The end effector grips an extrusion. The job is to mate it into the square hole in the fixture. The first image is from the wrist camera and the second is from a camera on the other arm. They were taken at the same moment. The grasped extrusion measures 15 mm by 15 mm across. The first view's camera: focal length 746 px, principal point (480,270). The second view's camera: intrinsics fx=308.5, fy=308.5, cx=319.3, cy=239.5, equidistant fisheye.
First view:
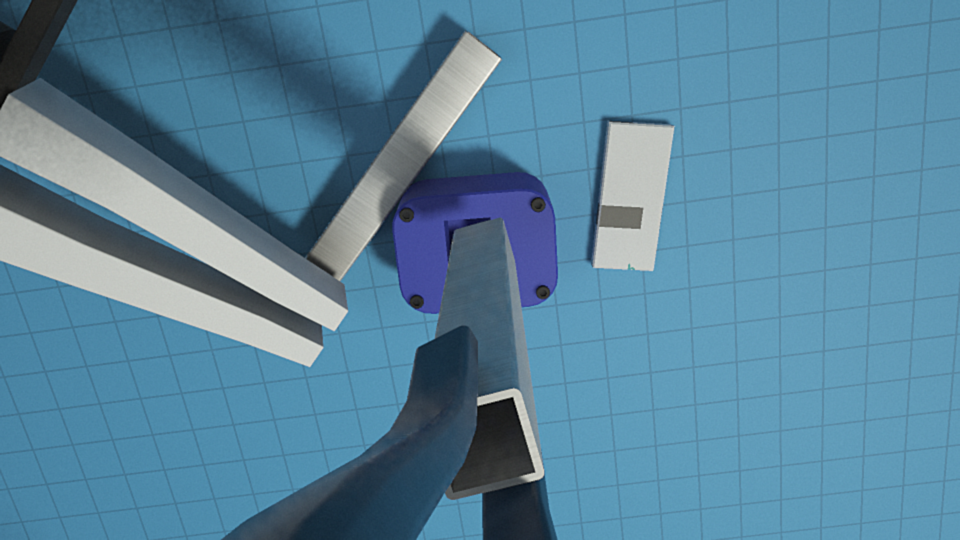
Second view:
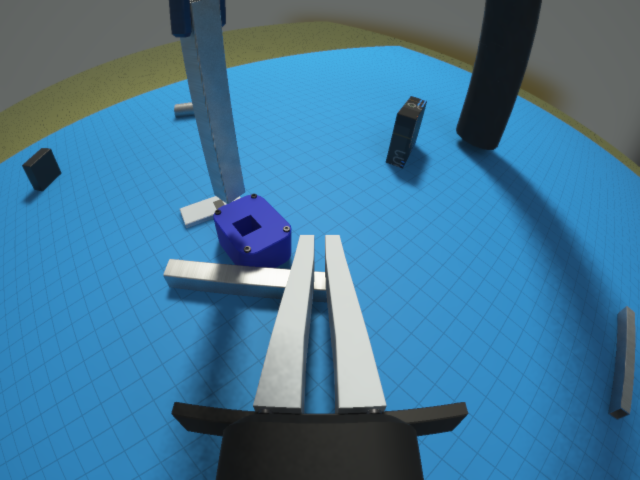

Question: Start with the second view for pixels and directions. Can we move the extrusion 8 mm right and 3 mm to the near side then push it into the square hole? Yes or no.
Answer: No. Tilt the extrusion's tail end 3.3 degrees right, pivoting on its leading end. Roll it 11.3 degrees clockwise, as seen from its tail end. Then make that move, and guide it straight in.
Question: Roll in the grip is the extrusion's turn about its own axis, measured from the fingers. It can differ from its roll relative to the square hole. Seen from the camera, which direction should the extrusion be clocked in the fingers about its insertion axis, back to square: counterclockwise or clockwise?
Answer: counterclockwise
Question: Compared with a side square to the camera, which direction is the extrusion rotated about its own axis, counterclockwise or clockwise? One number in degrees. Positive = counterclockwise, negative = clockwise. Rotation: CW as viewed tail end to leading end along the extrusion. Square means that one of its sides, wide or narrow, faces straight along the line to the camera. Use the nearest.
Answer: 30.3
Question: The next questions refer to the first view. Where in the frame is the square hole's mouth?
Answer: (469,241)
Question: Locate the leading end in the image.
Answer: (484,247)
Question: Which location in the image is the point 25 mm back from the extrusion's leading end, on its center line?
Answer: (484,271)
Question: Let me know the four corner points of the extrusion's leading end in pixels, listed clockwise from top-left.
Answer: (452,230), (502,216), (516,264), (467,277)
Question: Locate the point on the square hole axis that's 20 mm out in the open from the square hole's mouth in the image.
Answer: (468,260)
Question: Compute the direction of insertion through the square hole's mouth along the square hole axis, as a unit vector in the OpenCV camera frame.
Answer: [0.00, -0.34, 0.94]
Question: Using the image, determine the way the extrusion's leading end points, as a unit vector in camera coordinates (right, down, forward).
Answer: [0.01, -0.28, 0.96]
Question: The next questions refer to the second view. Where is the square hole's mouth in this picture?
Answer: (246,225)
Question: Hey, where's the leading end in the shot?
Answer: (229,193)
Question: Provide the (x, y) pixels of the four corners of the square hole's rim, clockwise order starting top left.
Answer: (231,223), (250,214), (262,227), (242,236)
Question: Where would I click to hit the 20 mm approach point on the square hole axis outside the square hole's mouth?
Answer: (243,203)
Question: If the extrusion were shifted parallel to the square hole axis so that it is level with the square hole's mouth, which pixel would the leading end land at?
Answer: (234,224)
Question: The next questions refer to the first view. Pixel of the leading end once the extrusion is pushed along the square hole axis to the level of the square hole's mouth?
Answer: (484,221)
